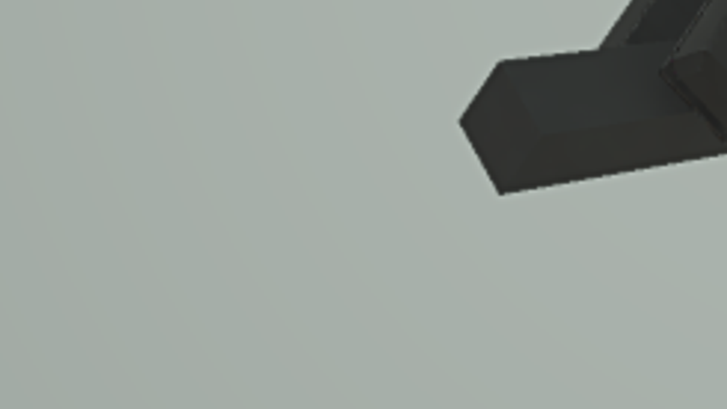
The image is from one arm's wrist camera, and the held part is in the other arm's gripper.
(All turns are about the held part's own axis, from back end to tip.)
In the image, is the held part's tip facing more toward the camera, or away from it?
Toward

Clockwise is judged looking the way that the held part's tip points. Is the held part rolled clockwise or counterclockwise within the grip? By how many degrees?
27 deg clockwise
